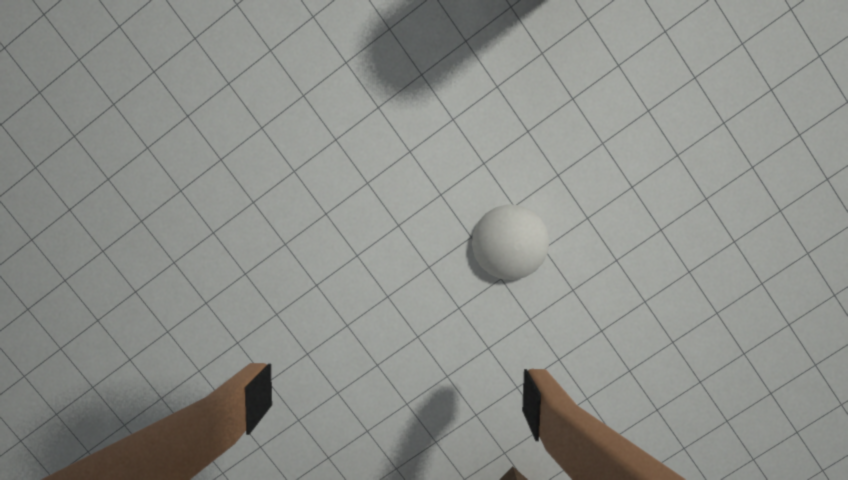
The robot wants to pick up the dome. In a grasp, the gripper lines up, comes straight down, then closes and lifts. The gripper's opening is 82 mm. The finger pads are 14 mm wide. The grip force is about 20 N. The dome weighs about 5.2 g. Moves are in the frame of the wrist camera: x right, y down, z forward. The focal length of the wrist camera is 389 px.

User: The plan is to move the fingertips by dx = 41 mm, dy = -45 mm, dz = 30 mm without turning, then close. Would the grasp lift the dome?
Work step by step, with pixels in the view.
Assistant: Open fingertips: [402, 245] and [606, 248]
Their height above the table: 11 mm
Way in: clear.
The fingers overlap it by 6 mm from their tips.
They meet a corner or a slope.
That's too steep for friction to hold.
Answer: No

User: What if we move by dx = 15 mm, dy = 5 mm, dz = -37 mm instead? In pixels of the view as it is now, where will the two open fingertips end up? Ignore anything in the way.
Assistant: [272, 465] and [627, 473]

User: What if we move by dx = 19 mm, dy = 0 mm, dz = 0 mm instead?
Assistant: [329, 384] and [581, 389]

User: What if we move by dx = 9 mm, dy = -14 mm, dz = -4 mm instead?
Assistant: [296, 344] and [555, 350]

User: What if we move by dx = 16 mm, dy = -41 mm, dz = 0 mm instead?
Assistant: [322, 258] and [573, 263]

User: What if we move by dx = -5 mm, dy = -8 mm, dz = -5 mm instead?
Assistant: [249, 364] and [510, 370]

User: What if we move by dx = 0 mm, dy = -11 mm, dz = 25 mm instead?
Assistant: [296, 331] and [506, 336]

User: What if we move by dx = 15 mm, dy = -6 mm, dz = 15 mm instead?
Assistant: [329, 353] and [553, 358]
